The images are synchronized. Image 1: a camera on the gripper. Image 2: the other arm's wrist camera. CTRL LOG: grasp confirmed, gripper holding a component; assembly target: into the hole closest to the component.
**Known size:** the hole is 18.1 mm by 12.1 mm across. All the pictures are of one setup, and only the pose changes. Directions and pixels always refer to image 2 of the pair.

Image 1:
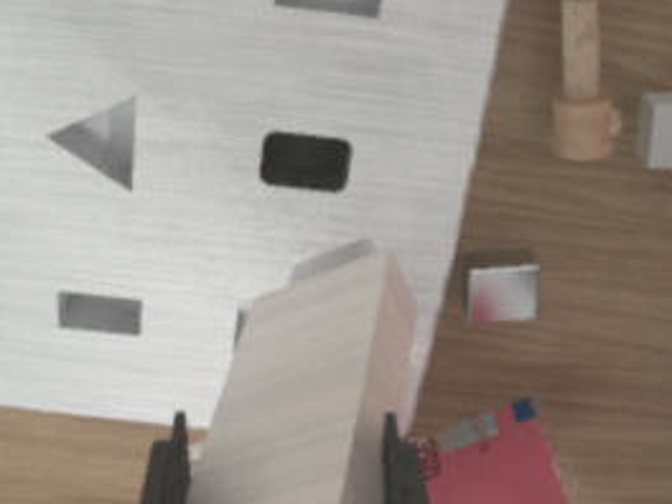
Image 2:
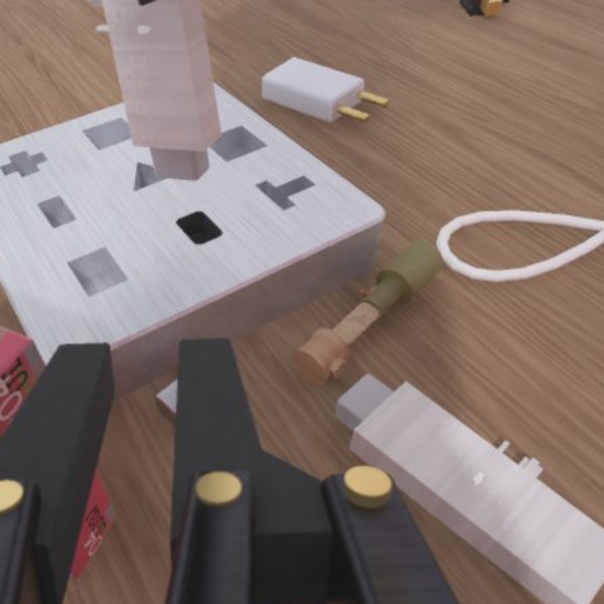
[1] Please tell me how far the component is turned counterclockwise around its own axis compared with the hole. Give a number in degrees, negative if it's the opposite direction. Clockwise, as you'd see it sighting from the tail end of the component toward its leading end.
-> 34
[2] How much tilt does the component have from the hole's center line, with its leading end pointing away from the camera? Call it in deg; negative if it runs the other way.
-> -9
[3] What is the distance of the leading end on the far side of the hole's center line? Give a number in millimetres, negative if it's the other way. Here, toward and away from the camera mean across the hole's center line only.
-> -9.3
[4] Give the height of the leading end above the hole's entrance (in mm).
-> 30.7

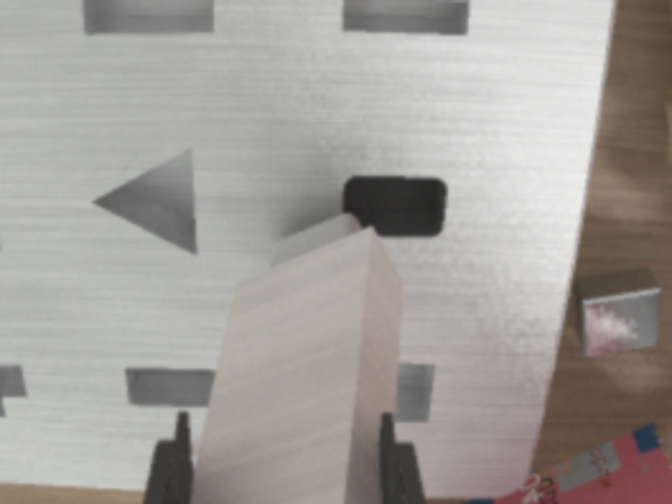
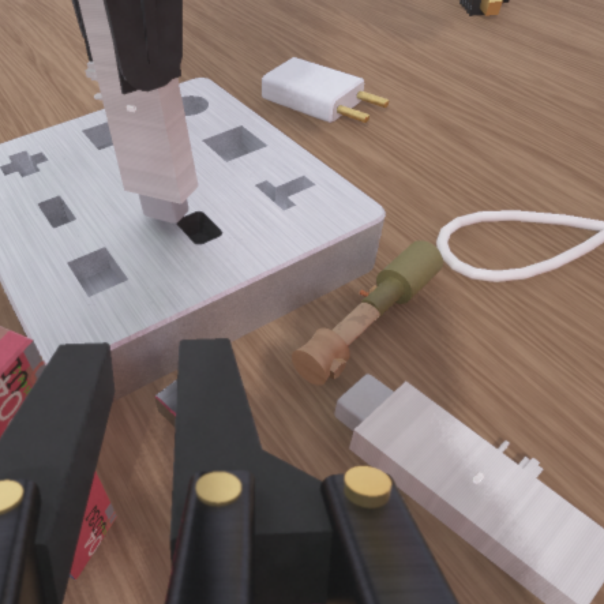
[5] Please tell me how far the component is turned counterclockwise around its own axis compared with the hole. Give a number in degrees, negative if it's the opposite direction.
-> 29
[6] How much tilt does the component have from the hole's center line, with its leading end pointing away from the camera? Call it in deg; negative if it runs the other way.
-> -4
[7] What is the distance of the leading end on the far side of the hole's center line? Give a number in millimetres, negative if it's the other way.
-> 8.1
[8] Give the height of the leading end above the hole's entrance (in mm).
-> 2.4
